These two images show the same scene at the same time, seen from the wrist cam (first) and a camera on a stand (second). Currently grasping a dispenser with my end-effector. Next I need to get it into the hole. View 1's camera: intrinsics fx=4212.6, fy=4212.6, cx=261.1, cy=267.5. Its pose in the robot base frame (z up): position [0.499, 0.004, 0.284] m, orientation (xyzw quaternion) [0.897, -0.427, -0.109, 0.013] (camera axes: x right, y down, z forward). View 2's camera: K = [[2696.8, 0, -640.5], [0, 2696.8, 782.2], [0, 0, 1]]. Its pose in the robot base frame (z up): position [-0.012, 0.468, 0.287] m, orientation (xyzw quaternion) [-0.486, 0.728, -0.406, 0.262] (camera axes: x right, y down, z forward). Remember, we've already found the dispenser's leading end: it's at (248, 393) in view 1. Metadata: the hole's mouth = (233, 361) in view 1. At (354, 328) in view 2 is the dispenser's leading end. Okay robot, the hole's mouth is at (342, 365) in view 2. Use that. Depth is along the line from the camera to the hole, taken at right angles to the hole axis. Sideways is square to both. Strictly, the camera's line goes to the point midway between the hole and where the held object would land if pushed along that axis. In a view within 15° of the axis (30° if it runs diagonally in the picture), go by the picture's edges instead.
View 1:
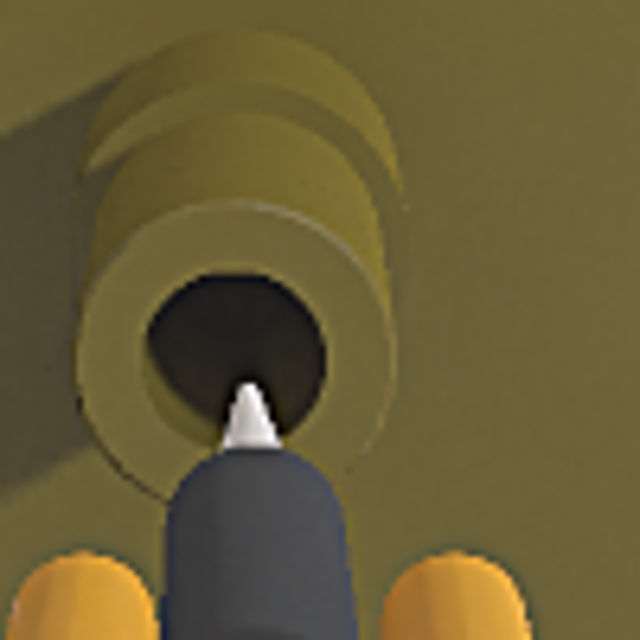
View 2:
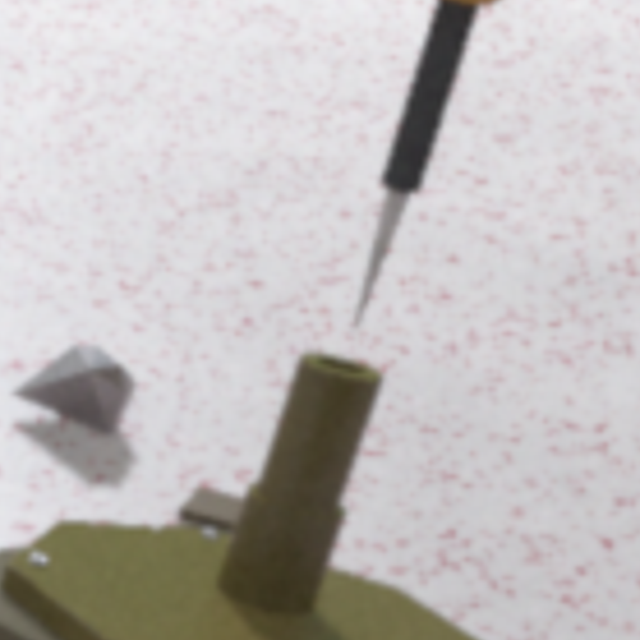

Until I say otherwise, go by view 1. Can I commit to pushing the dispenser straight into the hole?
Yes. It's lined up and straight, so slide it straight in.
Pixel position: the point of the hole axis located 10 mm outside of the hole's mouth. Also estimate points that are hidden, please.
(232, 399)
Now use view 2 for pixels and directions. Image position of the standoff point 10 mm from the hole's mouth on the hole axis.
(356, 324)
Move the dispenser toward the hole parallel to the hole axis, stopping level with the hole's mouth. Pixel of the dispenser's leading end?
(342, 364)
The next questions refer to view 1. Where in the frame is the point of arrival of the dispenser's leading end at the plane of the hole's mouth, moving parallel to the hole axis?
(248, 360)
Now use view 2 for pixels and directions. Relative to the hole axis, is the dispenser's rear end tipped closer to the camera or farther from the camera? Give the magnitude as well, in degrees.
1 deg farther
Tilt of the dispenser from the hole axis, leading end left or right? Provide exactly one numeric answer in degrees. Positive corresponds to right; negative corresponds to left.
1
